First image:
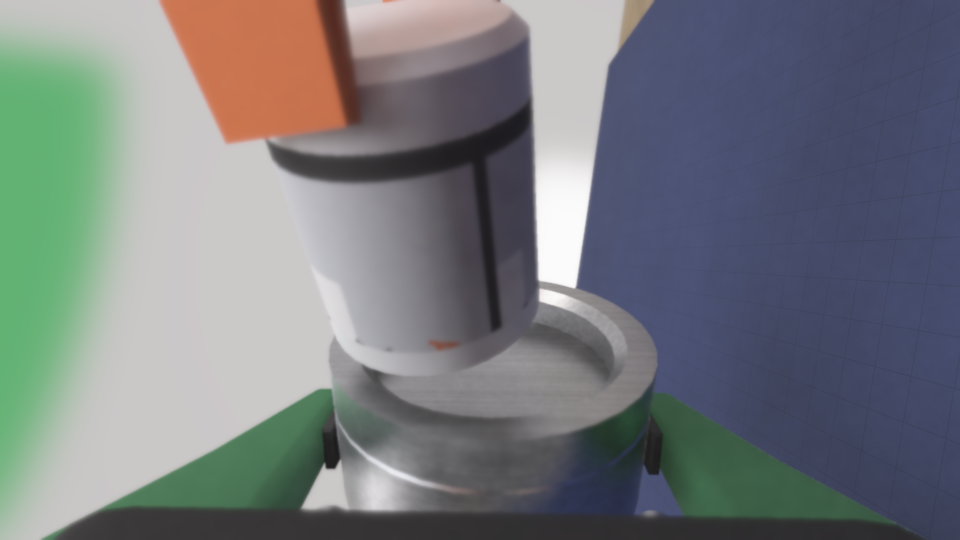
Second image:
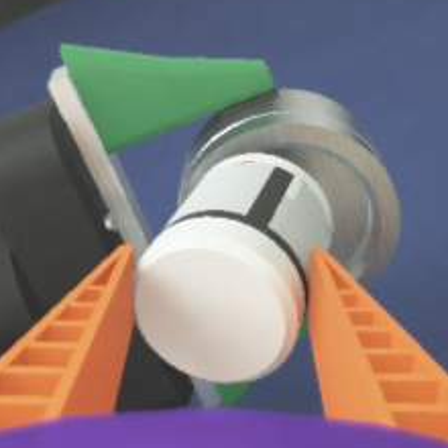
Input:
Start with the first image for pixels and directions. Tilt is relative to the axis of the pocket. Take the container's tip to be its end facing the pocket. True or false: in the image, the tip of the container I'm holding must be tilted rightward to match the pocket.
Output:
False
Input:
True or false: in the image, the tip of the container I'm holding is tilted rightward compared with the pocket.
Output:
True
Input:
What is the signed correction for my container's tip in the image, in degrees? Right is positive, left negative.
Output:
-6°
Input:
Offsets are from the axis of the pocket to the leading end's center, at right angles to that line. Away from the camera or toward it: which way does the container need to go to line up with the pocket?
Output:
away
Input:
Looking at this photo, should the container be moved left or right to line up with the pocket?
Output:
It should be moved right.
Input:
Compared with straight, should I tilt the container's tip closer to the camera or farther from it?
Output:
Closer to the camera.
